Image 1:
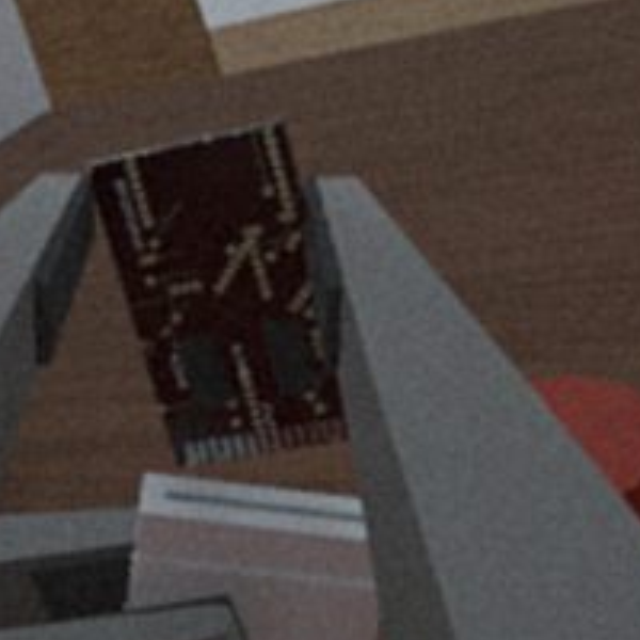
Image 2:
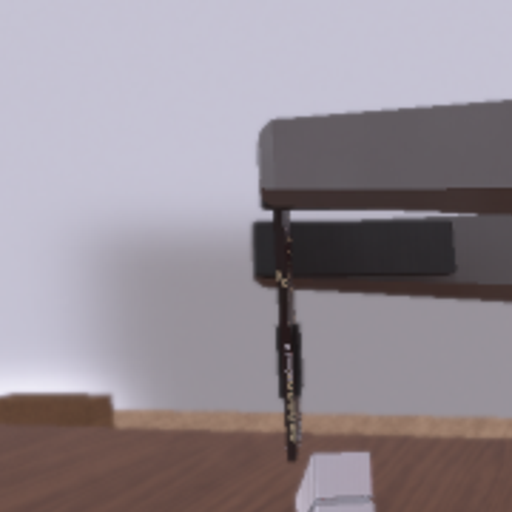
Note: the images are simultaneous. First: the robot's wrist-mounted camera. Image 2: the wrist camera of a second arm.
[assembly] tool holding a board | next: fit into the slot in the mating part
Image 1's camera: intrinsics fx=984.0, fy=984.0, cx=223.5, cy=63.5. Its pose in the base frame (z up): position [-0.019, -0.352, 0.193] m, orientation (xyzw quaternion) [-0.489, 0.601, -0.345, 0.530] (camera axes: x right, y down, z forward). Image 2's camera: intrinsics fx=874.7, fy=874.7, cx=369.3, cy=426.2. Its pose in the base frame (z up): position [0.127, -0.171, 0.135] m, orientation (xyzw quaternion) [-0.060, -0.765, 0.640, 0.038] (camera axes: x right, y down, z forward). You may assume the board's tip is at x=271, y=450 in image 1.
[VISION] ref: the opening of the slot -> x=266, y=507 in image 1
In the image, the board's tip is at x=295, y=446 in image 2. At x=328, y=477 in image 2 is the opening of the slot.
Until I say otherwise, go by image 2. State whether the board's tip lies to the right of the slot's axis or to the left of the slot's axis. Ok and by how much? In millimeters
Left, 5.7 mm
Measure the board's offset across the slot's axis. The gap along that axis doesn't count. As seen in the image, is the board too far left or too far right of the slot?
Too far left
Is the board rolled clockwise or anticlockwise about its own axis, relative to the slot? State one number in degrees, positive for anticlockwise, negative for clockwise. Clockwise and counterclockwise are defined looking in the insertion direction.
-7
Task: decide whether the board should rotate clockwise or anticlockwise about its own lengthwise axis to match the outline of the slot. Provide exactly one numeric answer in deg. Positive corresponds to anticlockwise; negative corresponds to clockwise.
7
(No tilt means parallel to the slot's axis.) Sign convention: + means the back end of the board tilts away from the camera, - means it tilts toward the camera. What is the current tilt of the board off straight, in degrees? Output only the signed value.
-23
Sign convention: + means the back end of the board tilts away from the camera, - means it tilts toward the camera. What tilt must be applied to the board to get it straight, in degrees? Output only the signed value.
+23
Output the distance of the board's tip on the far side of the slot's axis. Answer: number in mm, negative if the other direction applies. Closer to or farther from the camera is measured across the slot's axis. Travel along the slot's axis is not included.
-0.4
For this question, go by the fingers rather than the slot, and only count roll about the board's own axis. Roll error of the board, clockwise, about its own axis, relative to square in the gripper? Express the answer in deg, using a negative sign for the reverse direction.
7
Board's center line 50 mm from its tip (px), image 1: x=186, y=156
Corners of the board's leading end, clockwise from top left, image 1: x=179, y=462, x=367, y=431, x=367, y=437, x=177, y=468
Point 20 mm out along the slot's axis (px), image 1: x=285, y=391
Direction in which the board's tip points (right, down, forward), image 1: [0.26, 0.95, 0.18]
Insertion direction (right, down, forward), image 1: [-0.13, 0.97, 0.22]
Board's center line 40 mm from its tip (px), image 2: x=282, y=219
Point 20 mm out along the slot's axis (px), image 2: x=321, y=371
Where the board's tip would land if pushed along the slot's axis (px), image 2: x=297, y=479
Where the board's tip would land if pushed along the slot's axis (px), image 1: x=266, y=483
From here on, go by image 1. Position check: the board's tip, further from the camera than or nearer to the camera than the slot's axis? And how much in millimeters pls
Further, 5.6 mm
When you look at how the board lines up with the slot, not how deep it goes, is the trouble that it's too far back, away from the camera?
Yes
